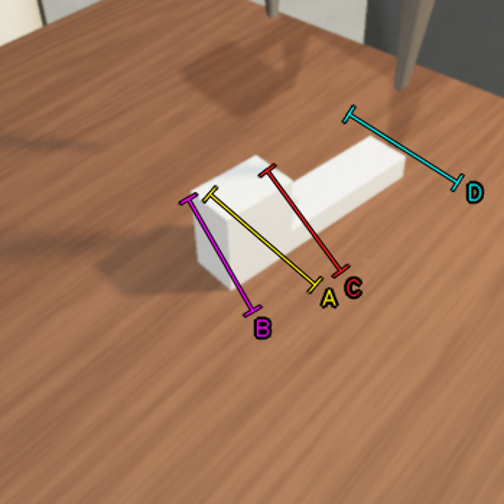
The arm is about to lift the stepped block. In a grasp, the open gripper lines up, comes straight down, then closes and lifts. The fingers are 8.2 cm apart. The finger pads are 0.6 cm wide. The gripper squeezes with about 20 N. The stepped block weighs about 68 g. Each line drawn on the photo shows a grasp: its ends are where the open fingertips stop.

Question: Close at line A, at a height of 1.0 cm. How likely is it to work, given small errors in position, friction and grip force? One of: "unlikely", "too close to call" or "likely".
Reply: likely
